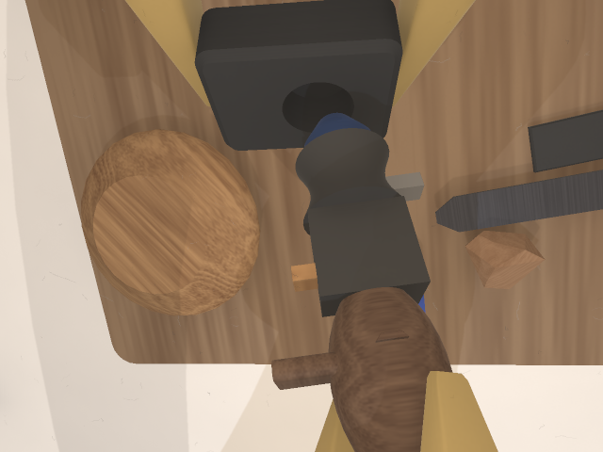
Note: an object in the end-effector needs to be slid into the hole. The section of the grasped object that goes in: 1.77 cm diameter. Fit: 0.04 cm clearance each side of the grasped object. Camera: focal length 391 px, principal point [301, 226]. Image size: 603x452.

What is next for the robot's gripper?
Tilt the object's rear end 7 deg left and 5 deg to the far side, pivoting on its tip. Move the object 3.9 mm left and 2.7 mm to the near side. Then guide it straight in.
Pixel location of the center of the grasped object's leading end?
[334, 125]
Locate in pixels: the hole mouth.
[318, 109]
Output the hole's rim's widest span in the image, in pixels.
72
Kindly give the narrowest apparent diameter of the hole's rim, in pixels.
50
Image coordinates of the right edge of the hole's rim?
[354, 107]
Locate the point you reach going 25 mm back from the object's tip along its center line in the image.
[351, 205]
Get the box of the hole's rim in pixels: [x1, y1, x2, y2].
[282, 82, 354, 132]
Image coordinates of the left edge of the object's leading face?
[317, 128]
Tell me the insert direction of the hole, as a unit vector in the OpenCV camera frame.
[-0.01, -0.90, 0.43]
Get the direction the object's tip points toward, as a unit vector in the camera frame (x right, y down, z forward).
[-0.12, -0.85, 0.52]
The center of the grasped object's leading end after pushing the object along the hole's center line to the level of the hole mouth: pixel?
[333, 115]
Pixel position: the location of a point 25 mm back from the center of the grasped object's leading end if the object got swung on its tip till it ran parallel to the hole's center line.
[338, 211]
